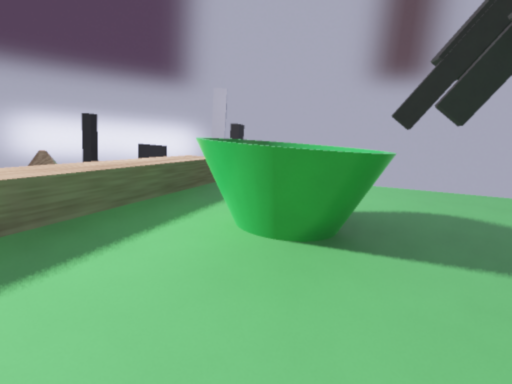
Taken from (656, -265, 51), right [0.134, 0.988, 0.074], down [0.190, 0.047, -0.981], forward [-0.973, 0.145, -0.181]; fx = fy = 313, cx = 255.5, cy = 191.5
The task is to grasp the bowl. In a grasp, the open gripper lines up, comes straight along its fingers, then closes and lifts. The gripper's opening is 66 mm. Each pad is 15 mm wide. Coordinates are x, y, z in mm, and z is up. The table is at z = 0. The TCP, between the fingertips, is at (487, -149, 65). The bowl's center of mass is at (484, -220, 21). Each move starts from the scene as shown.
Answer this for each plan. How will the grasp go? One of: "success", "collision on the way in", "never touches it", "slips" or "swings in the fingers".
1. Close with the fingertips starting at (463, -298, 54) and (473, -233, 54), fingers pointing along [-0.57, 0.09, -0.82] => never touches it
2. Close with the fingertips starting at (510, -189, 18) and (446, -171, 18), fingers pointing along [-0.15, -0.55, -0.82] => collision on the way in
